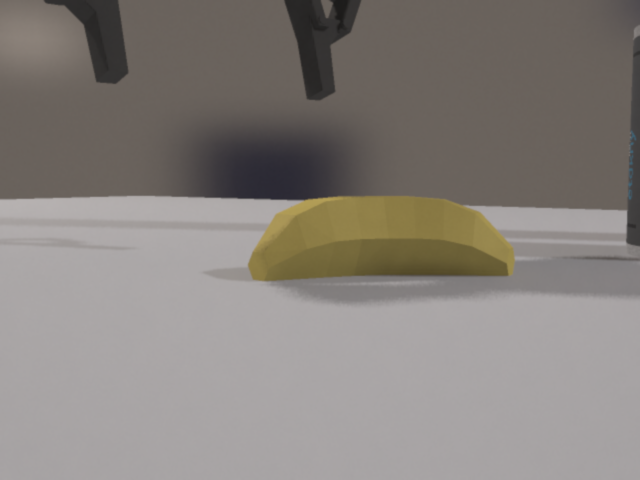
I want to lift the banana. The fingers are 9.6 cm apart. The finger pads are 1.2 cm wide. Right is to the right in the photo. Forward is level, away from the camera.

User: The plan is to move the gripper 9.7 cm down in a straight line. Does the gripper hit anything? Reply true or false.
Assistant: true
